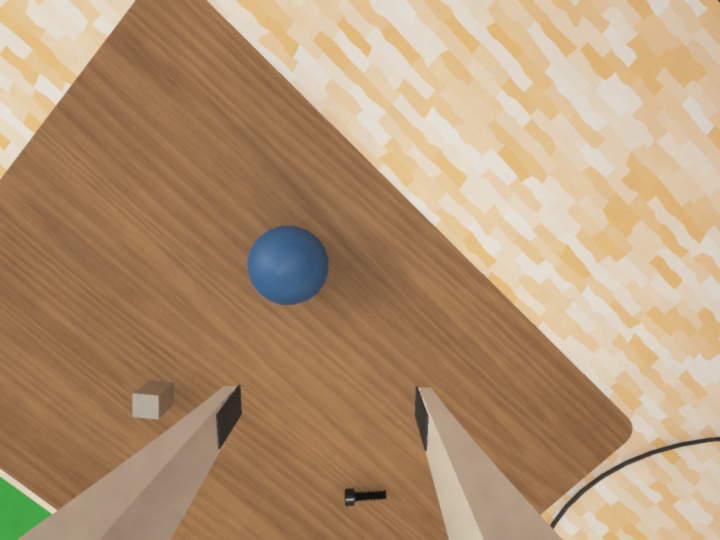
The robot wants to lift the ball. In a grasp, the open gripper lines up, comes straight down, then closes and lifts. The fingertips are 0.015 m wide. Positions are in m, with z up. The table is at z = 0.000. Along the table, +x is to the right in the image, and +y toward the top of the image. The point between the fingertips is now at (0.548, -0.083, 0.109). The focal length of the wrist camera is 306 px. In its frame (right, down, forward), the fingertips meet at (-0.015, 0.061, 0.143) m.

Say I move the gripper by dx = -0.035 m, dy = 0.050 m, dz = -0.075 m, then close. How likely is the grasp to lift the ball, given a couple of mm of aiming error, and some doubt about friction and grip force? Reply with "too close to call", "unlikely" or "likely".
likely
